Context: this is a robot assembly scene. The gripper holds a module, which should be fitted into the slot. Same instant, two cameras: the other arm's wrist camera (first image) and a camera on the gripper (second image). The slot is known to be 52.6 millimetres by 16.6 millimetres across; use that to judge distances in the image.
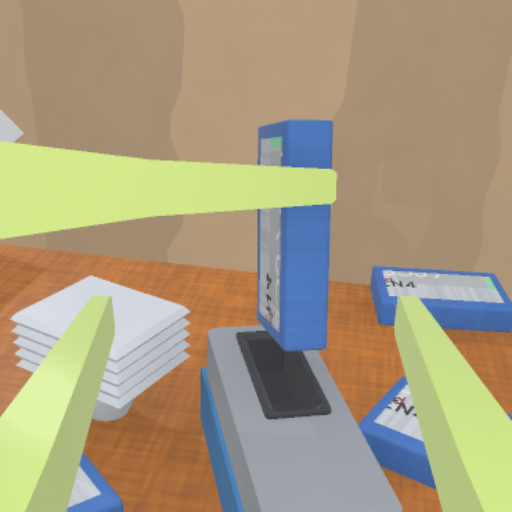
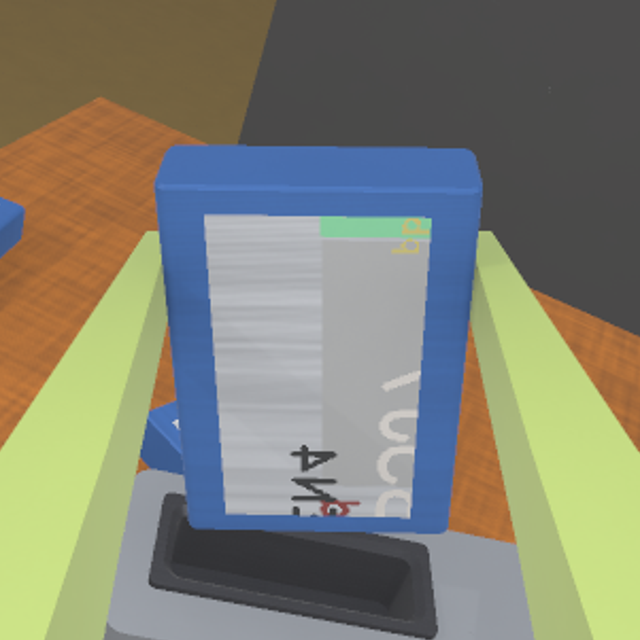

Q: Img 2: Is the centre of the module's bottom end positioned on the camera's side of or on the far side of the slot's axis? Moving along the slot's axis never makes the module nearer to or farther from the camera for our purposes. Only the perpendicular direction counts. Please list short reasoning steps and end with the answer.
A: Img 2: leading end at [318, 504], slot at [298, 562]
Img 1: leading end at [289, 333], slot at [280, 368]
Let g be the gap along the axis, d the offset away from img 2's camera, and s the offset to the right in img 2
s ≈ -0.7 mm
In img 2 it looks 12.2 mm out along the axis: 0.67 g + 0.74 d = 12.2
In img 1 it looks 2.4 mm across the axis (right is positive): 1.0 d - 0.01 s = 2.4
Solving: g = 15.6 mm, d = 2.4 mm
So: Far side
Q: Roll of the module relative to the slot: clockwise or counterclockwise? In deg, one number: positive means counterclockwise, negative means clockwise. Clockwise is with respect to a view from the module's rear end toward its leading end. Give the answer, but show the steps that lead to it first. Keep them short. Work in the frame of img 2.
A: Across its leading end, its midline runs from [195, 501] to [442, 506]
Matched to the slot, that would run from [195, 504] to [442, 504]
So it's rolled about 2° clockwise
So: -2
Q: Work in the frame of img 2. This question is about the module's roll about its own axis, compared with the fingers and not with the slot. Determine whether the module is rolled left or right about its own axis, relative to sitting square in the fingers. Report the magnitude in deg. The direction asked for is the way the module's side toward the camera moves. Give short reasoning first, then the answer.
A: Across its leading end, its midline runs from [195, 501] to [442, 506]
Square in the fingers, that would run from [195, 504] to [442, 504]
So it's rolled about 2° left
So: Left, 2°
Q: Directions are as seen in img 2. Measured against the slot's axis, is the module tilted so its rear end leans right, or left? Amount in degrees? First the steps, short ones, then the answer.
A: Leading end at [318, 504]
50 mm back along its center line: [318, 303]
If it were straight, that would be at [397, 314]
The difference has a component of 76.8 px left
At about 5.63 px/mm, that's 76.8 / 5.63 = 13.6 mm
Its rear end leans asin(13.6 / 50) = 16° that way, so its leading end points right
So: Left, 16°
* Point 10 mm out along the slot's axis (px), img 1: [281, 346]
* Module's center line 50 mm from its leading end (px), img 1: [291, 200]
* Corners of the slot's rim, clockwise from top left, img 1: [246, 336], [284, 334], [319, 405], [274, 409]
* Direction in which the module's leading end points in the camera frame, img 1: [0.00, 0.97, 0.23]
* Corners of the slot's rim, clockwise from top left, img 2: [180, 508], [412, 555], [419, 617], [170, 570]
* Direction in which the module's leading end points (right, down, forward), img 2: [0.00, 0.84, 0.54]
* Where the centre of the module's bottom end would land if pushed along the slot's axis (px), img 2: [298, 552]
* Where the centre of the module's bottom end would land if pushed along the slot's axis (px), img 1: [286, 368]
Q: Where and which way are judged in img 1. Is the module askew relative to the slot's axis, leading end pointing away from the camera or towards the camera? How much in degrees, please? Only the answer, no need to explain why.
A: Towards, 16°
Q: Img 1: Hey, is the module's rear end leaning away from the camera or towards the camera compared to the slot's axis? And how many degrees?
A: Away, 16°
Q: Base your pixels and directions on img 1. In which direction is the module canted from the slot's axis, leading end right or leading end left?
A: Right
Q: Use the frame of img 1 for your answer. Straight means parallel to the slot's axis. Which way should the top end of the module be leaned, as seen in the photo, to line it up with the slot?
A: Right
